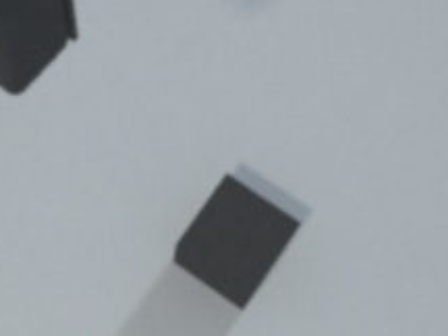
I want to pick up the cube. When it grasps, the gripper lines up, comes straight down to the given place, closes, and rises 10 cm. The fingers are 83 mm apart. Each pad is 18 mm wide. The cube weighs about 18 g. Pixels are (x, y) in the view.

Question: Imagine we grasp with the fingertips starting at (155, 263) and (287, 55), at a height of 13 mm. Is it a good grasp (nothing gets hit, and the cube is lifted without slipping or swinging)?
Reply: No
